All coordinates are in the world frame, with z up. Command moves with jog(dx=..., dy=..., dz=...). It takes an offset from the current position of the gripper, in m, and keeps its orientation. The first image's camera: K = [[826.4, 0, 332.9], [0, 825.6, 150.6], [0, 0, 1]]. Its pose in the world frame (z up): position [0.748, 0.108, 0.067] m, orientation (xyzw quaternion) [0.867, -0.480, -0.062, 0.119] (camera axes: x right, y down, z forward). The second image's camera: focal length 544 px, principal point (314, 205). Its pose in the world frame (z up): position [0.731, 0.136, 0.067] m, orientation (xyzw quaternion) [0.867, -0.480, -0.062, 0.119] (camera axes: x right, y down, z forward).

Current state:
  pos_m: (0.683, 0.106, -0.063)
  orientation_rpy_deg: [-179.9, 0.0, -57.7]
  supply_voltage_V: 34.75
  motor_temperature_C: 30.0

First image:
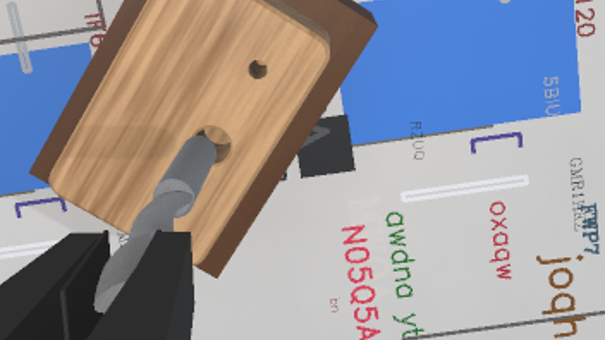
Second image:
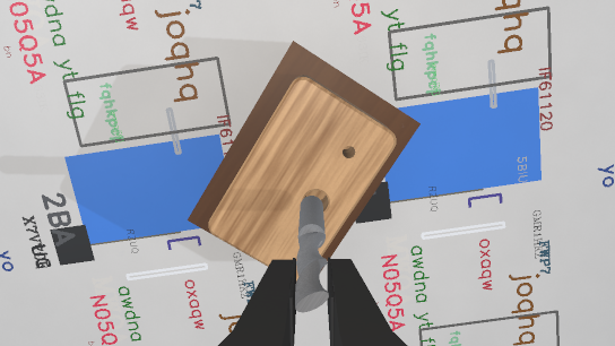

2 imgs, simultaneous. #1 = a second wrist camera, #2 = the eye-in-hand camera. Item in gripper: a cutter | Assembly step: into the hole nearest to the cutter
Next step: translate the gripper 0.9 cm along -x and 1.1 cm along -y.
jog(dx=-0.009, dy=-0.011, dz=0.000)
